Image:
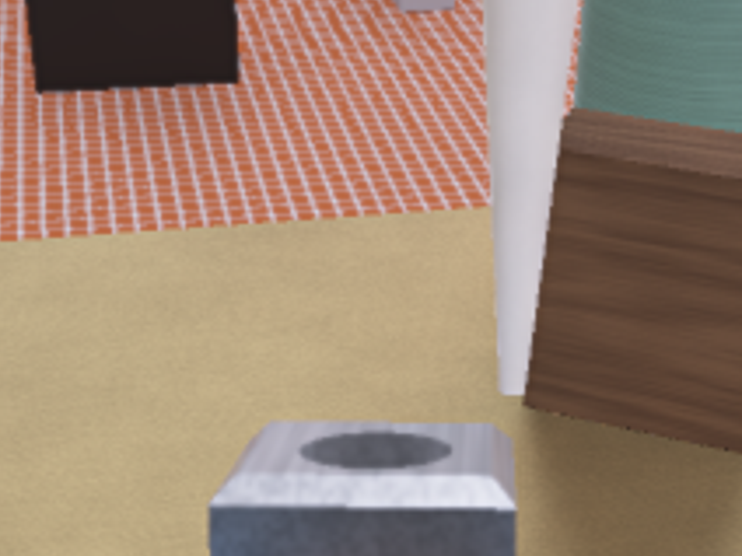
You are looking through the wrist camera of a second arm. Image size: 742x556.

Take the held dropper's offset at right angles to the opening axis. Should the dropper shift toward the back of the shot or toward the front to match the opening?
Toward the front
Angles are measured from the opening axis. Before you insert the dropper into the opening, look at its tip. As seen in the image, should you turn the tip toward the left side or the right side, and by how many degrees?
The right side, 2 degrees
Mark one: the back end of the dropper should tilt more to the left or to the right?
left
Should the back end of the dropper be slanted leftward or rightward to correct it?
It should be slanted leftward.
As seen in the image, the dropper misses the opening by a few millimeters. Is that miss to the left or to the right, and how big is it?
To the right, 11.5 mm
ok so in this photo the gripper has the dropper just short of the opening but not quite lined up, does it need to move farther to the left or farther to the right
farther to the left
